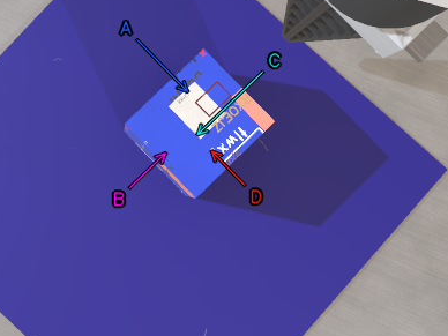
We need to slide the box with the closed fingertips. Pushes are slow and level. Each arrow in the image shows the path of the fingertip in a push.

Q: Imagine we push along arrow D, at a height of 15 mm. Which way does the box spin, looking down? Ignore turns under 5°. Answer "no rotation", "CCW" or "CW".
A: no rotation
